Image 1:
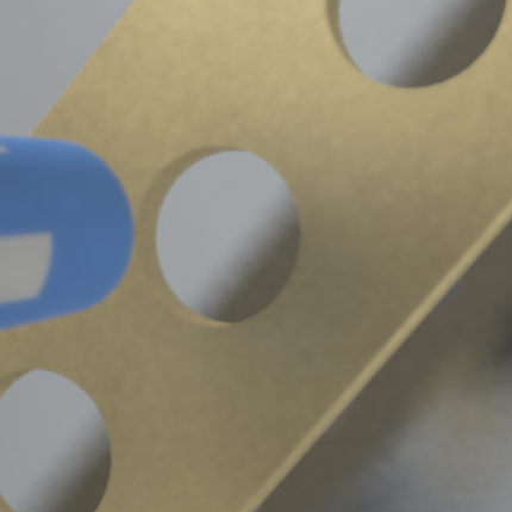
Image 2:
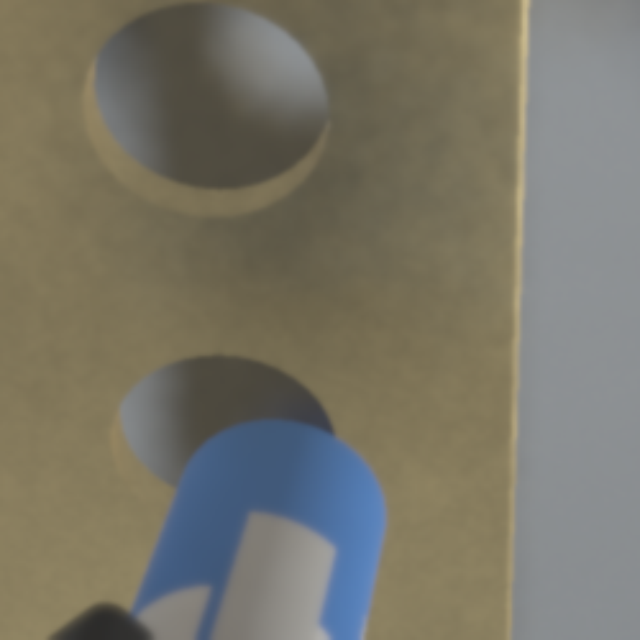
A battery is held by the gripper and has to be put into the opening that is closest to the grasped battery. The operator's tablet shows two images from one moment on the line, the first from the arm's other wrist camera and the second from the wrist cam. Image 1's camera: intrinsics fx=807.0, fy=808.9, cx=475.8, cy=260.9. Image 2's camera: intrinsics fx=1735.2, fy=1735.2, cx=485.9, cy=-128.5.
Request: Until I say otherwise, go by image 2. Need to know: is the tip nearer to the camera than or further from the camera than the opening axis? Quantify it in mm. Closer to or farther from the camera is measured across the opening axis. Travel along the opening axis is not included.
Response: Nearer, 5.9 mm

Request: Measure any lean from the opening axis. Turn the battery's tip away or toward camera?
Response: toward

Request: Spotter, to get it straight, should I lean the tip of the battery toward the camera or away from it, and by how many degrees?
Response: Toward the camera, 4°
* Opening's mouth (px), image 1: (215, 235)
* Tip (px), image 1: (58, 227)
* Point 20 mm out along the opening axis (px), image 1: (70, 222)
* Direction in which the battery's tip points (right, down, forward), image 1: [0.19, -0.10, 0.98]
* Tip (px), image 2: (282, 505)
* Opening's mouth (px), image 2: (224, 447)
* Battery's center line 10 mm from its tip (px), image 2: (253, 608)
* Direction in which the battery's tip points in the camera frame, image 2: [0.08, -0.30, 0.95]
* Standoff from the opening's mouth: 11.6 mm
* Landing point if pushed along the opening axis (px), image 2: (299, 394)
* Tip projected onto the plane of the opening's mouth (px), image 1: (142, 233)

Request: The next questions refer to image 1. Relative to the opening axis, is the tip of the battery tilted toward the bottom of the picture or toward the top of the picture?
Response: Up

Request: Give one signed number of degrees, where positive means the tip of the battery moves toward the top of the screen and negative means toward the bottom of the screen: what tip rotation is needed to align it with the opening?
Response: -6
